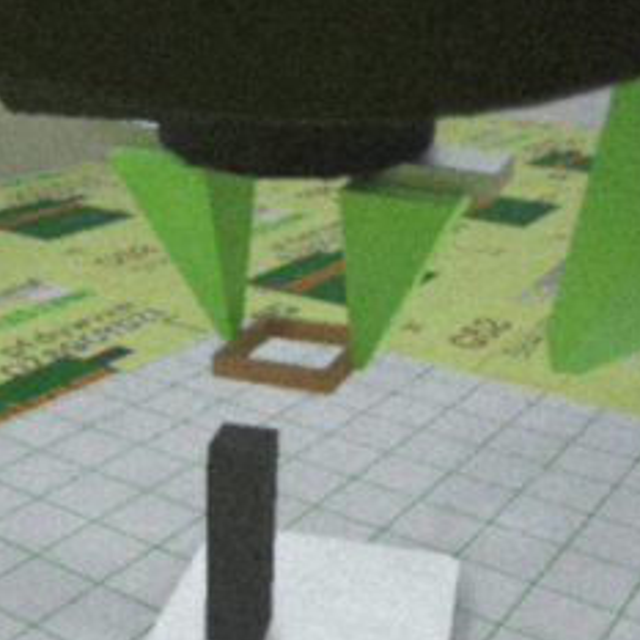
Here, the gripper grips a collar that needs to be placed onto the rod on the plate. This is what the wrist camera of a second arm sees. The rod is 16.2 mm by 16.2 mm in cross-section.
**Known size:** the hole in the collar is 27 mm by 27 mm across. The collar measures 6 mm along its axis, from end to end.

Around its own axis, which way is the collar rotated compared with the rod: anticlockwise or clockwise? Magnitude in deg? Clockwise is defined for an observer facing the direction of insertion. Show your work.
Across its lower end, its midline runs from (238, 353) to (355, 370)
Matched to the rod, that would run from (234, 357) to (358, 365)
So it's rolled about 11° clockwise
Answer: Clockwise, 11°

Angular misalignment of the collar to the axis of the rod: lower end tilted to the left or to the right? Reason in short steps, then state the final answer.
Lower end at (295, 361)
10 mm back along its center line: (294, 326)
If it were straight, that would be at (297, 326)
The difference has a component of 2.3 px to the left
At about 3.82 px/mm, that's 2.3 / 3.82 = 0.6 mm
Its rear end leans asin(0.6 / 10) = 3° that way, so its lower end points to the right
Answer: Right

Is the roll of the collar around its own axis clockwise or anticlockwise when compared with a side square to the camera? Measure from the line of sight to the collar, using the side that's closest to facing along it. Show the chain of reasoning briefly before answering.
Across its lower end, its midline runs from (238, 353) to (355, 370)
Square to the camera, that would run from (231, 363) to (359, 360)
So it's rolled about 24° clockwise
Answer: Clockwise
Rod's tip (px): (243, 437)
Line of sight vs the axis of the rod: 65°
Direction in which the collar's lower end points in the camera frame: [0.03, 0.93, 0.36]
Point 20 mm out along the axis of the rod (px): (245, 369)
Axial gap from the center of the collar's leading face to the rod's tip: 24.1 mm
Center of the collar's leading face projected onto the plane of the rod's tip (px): (292, 444)
